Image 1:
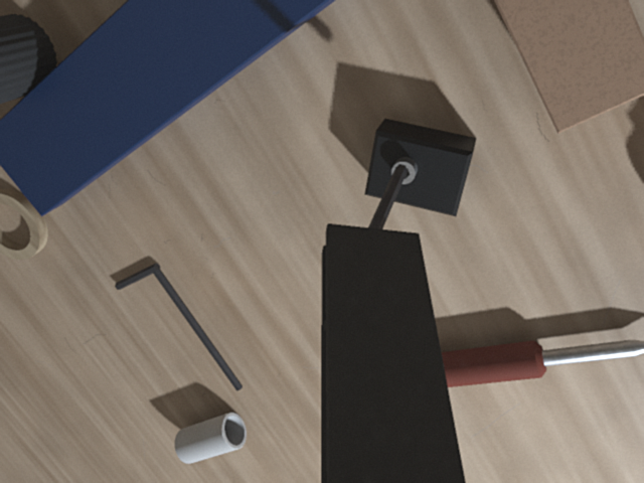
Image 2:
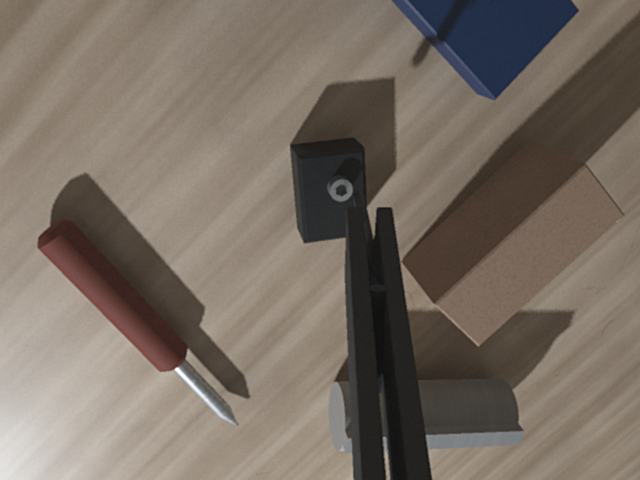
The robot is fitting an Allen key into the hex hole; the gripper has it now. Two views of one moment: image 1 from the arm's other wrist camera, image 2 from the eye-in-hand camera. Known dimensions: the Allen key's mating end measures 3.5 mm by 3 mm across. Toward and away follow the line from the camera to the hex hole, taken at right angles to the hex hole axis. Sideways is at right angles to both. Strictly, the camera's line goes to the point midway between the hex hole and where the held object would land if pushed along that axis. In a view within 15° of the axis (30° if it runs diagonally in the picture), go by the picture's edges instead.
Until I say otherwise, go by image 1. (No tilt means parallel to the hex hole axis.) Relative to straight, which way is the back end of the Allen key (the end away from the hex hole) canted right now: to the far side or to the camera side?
Far side
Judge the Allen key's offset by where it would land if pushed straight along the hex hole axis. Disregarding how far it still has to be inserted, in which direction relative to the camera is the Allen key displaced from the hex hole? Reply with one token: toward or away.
toward
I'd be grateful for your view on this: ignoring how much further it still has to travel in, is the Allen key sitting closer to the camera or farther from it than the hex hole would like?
closer
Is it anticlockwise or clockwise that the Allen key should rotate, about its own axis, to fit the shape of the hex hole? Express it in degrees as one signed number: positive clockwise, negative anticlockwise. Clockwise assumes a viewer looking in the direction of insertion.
-4
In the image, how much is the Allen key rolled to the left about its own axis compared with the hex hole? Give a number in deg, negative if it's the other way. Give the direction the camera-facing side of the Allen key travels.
-4
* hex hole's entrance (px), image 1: (403, 173)
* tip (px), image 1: (401, 168)
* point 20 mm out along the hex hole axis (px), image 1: (390, 198)
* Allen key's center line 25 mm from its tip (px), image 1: (379, 218)
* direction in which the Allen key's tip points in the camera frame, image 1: [0.32, -0.59, 0.74]
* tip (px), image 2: (358, 195)
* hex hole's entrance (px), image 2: (341, 190)
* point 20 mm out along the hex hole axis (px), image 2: (358, 212)
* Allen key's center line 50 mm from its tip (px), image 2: (372, 267)
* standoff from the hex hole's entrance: 6.3 mm
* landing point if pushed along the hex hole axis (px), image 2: (353, 188)
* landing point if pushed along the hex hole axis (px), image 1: (405, 161)
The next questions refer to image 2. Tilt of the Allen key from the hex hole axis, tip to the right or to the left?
right
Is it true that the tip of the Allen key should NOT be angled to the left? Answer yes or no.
no
